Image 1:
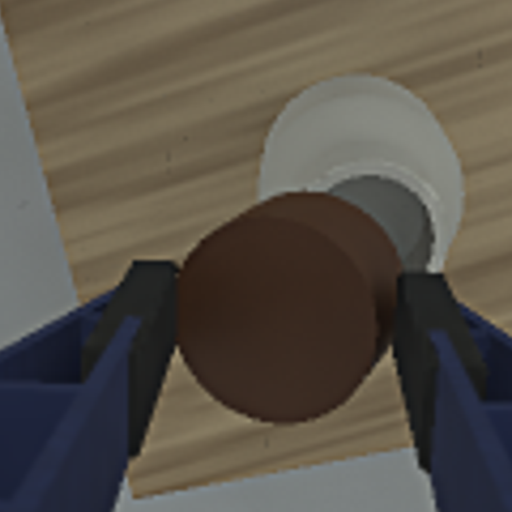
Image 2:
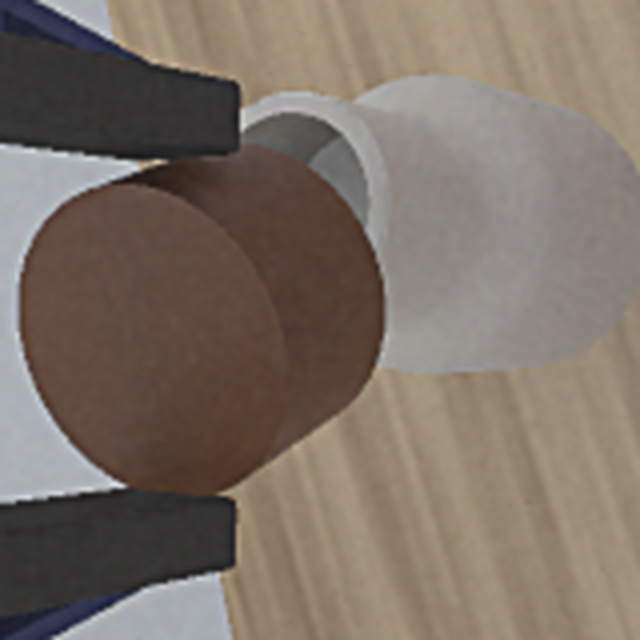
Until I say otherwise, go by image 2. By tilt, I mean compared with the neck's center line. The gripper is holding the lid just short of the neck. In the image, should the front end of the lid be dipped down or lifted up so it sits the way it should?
down
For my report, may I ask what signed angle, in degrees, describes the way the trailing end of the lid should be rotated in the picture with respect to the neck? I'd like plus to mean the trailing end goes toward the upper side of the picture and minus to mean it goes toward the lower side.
+17°
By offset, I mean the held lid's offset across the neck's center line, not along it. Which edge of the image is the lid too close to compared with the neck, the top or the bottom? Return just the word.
bottom
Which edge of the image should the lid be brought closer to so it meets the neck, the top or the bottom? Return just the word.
top
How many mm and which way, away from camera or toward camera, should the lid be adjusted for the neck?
5 mm away from the camera.
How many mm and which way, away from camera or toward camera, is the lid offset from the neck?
5 mm toward the camera.
